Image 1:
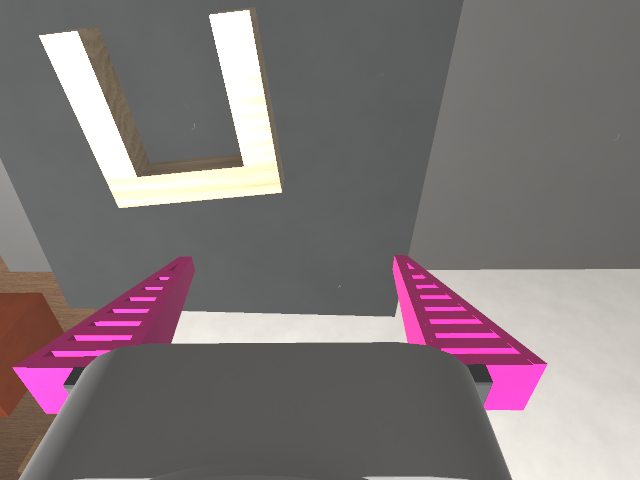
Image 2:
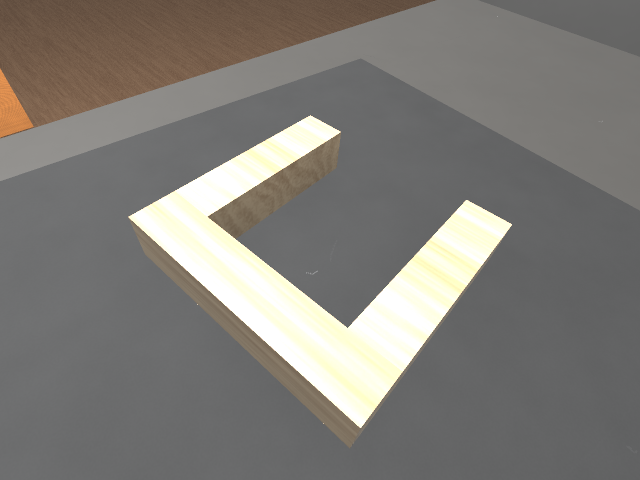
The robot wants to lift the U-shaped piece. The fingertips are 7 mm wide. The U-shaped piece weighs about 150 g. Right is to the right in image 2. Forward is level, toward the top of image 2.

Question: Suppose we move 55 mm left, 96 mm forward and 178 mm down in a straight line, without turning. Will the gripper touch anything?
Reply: Yes.
